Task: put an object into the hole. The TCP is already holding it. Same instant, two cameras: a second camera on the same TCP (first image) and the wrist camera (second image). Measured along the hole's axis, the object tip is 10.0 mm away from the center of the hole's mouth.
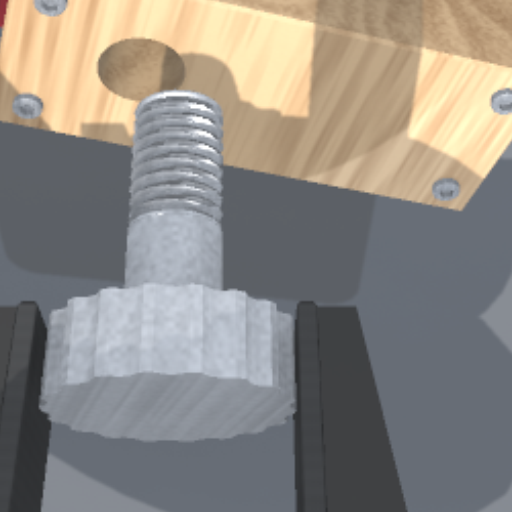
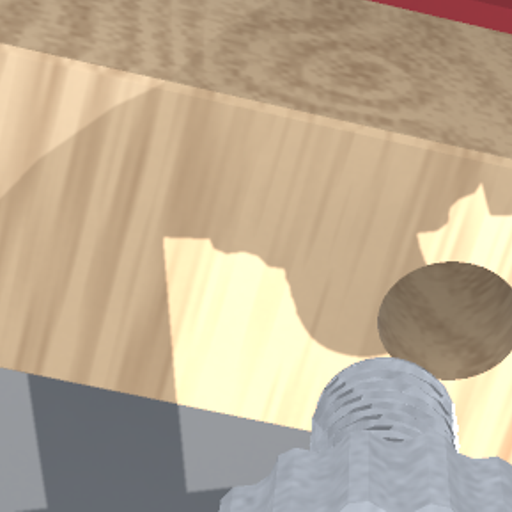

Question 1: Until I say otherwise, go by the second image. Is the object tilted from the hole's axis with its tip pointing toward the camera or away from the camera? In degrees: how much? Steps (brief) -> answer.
Tip at (384, 419)
10 mm back along its center line: (385, 480)
If it were straight, that would be at (386, 504)
The difference has a component of 22.0 px toward the camera
At about 9.97 px/mm, that's 22.0 / 9.97 = 2.2 mm
Its tail end leans asin(2.2 / 10) = 13° that way, so its tip points away from the camera
So: away, 13°
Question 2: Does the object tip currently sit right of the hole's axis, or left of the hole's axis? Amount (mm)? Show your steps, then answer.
Tip at (384, 419), hole at (450, 321)
Gap along the axis ≈ 10.0 mm
Pushed straight in, it lands at (381, 344)
Its miss has a component of 69.7 px left
Scale that way ≈ 11.53 px/mm
Offset = 69.7 / 11.53 = 6.0 mm
So: left, 6.0 mm
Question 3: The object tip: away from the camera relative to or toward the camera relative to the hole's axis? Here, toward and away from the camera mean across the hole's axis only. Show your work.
The second image: tip at (384, 419), hole at (450, 321)
The first image: tip at (179, 111), hole at (141, 70)
Let g be the gap along the axis, d the offset away from the second image's camera, and s the offset to the right in the second image
s ≈ -6.0 mm
In the second image it looks 7.5 mm out along the axis: 0.6 g + 0.8 d + 0.02 s = 7.5
In the first image it looks 4.8 mm out along the axis: 0.7 g - 0.7 d + 0.13 s = 4.8
Solving: g = 10.0 mm, d = 2.0 mm
So: away
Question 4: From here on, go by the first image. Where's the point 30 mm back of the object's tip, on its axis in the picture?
(171, 332)
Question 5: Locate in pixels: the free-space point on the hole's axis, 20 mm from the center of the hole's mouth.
(129, 179)
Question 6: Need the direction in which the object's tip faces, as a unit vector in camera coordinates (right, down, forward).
[-0.01, -0.82, 0.57]
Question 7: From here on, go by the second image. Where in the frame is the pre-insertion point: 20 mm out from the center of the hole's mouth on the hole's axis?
(463, 480)
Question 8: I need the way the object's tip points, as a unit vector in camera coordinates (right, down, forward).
[0.01, -0.25, 0.97]
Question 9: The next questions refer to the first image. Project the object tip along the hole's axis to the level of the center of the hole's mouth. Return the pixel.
(182, 59)
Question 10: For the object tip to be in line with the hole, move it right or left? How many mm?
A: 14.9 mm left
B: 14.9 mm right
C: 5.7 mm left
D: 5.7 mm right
C
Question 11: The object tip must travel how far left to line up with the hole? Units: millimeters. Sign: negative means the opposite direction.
5.7
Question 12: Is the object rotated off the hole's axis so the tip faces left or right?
left
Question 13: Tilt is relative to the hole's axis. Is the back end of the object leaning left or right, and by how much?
Right, 2°
